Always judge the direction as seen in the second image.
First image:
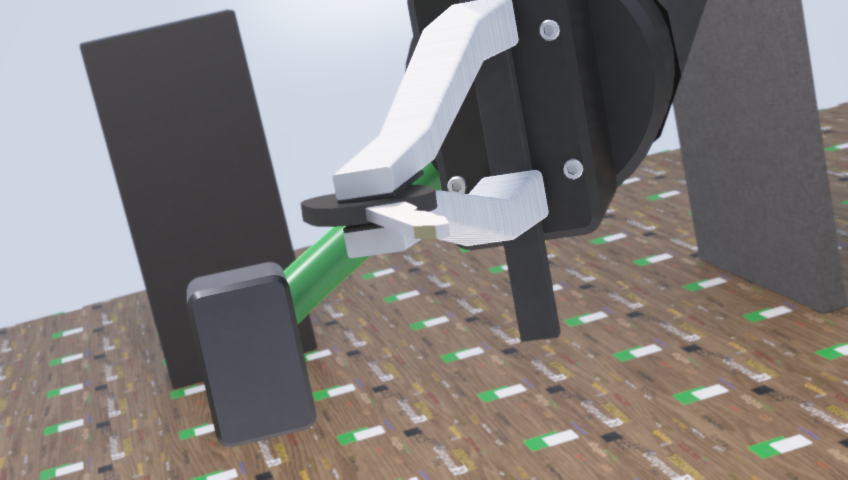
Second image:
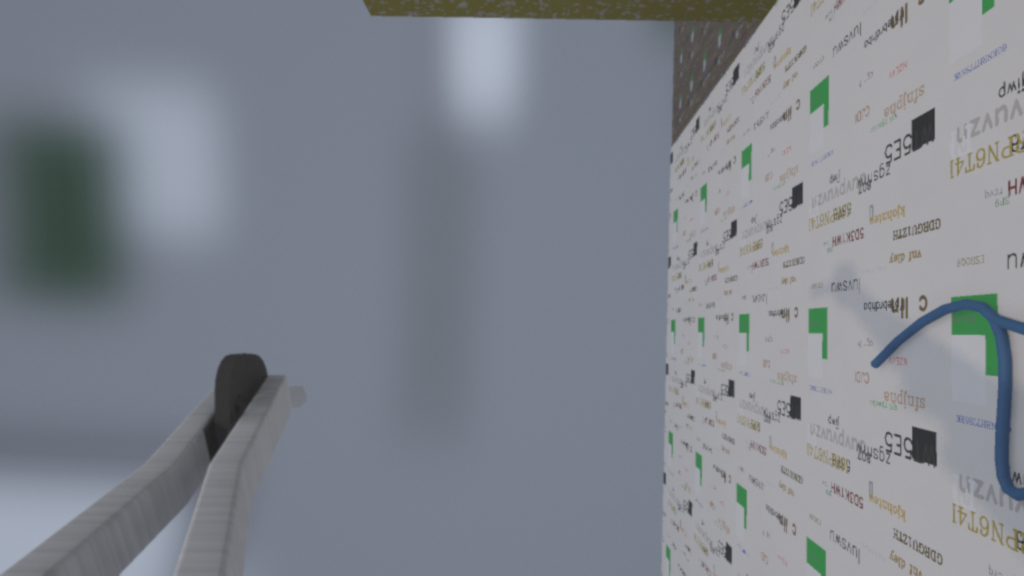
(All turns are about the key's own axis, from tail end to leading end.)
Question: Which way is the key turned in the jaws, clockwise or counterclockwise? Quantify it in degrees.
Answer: 4 degrees counterclockwise
